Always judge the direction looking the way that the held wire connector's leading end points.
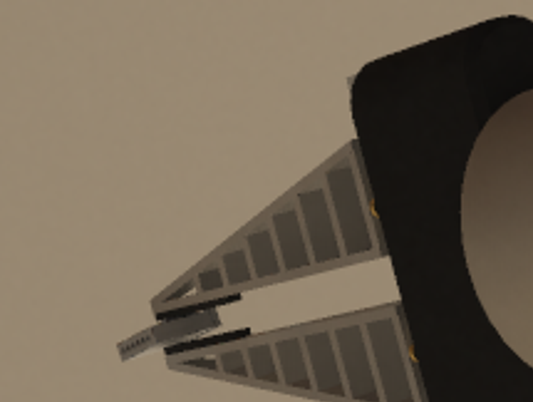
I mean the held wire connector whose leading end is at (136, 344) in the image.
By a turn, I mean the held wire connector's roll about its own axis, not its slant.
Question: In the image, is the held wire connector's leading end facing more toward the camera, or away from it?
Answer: Toward
